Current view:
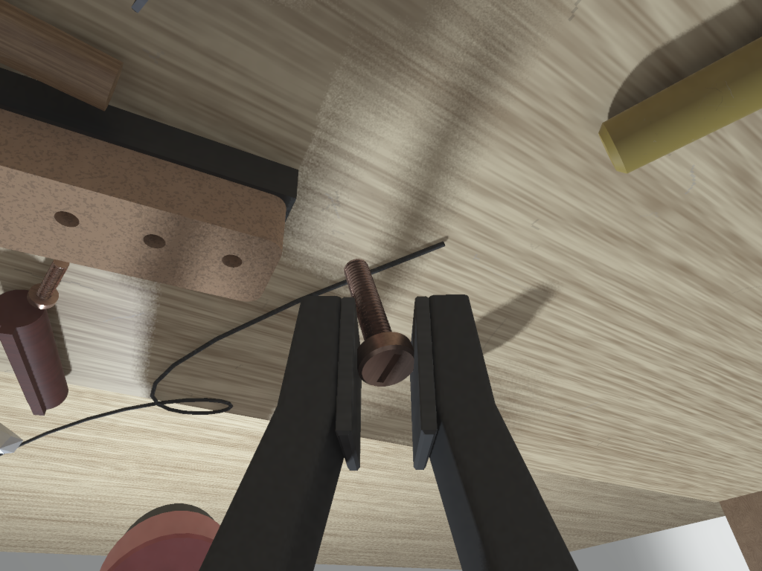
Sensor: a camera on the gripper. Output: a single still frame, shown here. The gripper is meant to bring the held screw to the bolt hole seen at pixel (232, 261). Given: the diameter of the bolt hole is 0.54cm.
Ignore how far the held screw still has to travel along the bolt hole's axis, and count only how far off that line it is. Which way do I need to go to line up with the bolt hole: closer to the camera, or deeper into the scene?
Deeper into the scene.

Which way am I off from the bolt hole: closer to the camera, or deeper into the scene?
Closer to the camera.

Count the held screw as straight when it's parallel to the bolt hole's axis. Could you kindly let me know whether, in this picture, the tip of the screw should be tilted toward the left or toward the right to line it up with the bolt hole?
The tip should be tilted toward the right.

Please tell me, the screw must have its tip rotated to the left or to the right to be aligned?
To the right.

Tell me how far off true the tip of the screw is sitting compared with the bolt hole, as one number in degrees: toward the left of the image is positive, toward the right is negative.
8°

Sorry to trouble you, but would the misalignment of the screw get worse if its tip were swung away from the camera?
Yes

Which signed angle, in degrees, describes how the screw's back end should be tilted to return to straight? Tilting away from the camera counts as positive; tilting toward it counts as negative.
+14°

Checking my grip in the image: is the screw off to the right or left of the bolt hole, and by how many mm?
Right, 27.9 mm

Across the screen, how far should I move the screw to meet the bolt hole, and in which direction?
27.9 mm to the left

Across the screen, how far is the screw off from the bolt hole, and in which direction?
27.9 mm to the right
